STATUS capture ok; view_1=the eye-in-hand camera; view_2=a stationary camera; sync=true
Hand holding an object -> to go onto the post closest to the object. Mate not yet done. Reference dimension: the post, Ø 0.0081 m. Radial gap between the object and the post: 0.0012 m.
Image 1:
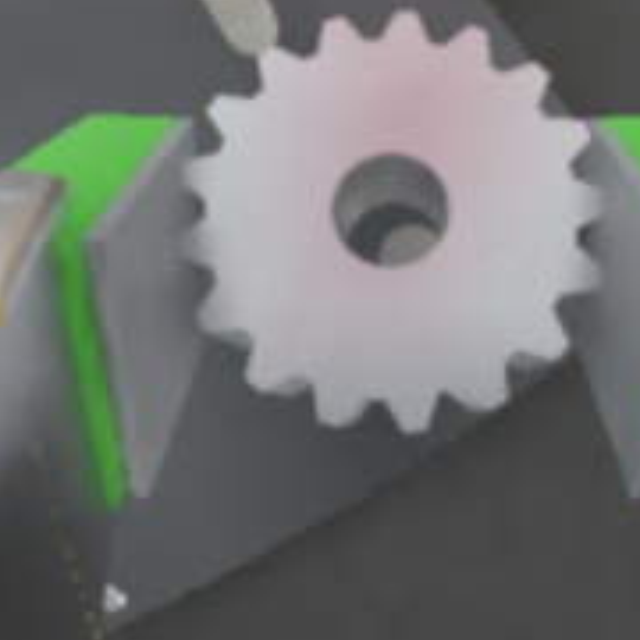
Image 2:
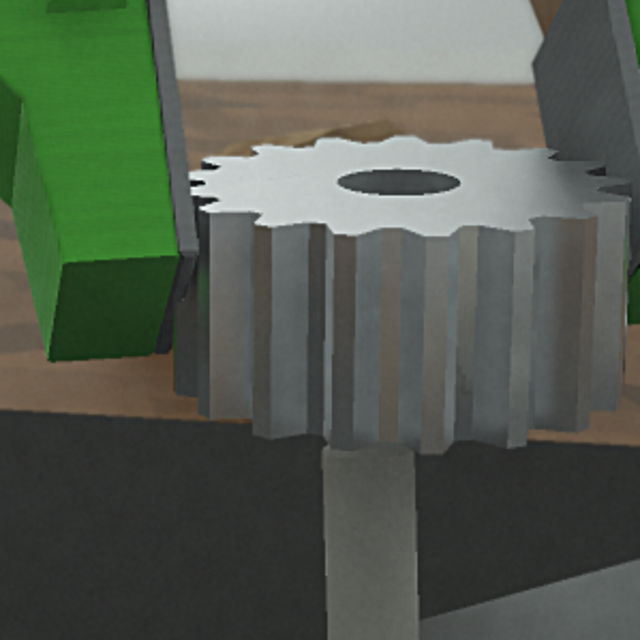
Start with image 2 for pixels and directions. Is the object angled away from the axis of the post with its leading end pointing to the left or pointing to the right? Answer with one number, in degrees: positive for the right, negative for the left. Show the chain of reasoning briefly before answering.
Leading end at (394, 382)
10 mm back along its center line: (396, 273)
If it were straight, that would be at (391, 270)
The difference has a component of 5.1 px to the right
At about 11.61 px/mm, that's 5.1 / 11.61 = 0.4 mm
Its back end leans asin(0.4 / 10) = 2° that way, so its leading end points to the left
Answer: -2
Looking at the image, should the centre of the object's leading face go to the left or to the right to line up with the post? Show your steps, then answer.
Leading end at (394, 382), post at (367, 441)
Gap along the axis ≈ 5.4 mm
Pushed straight on, it lands at (395, 441)
Its miss has a component of 28.0 px to the right
Scale that way ≈ 11.43 px/mm
Offset = 28.0 / 11.43 = 2.4 mm
Answer: left
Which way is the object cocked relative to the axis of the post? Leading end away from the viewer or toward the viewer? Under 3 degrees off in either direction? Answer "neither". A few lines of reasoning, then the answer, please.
If it were straight, the object would be seen about 80° from end-on
It's seen about 73° from end-on
Its back end leans 80 - 73 = 7° toward the viewer, so its leading end points away from the viewer
Answer: away
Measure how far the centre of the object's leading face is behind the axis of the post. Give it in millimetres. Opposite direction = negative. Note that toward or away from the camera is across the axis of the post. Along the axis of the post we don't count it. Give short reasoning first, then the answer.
Leading end at (394, 382), post at (367, 441)
Gap along the axis ≈ 5.4 mm
Pushed straight on, it lands at (395, 441)
Its miss has a component of 0.8 px toward the viewer
Scale that way ≈ 2.13 px/mm
Offset = 0.8 / 2.13 = 0.4 mm
Answer: -0.4
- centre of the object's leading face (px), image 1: (394, 248)
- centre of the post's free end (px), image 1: (414, 258)
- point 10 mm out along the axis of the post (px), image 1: (416, 254)
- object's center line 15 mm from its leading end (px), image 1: (391, 217)
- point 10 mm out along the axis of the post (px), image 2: (364, 330)
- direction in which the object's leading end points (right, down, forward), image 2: [0.04, 0.96, 0.27]
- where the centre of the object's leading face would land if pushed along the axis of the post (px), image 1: (394, 251)
